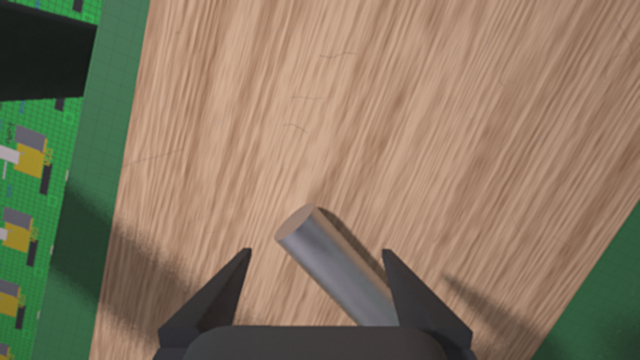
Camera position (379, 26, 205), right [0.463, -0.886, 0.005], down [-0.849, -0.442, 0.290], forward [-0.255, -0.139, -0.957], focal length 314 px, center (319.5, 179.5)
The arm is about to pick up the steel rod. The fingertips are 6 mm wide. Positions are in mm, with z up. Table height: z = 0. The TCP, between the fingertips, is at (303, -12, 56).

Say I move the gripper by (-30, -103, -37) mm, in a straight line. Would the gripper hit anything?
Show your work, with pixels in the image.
Path of the gripper's tip: (316, 252) to (426, 317)
Height above the table: 56 mm to 19 mm
After 72 mm, a finger hits the steel rod at (339, 295).
Answer: Yes

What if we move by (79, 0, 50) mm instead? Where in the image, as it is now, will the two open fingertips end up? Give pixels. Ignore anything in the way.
(322, 133) and (540, 136)

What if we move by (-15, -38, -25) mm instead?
(305, 274) and (413, 275)

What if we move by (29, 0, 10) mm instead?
(272, 213) and (416, 214)
